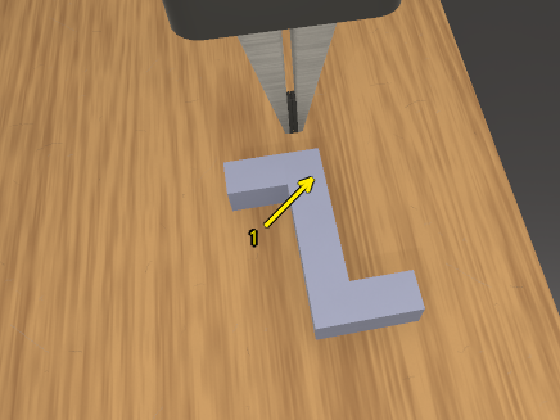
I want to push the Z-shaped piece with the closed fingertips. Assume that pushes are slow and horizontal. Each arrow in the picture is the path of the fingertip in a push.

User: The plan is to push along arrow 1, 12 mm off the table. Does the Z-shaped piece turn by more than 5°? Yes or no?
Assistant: Yes
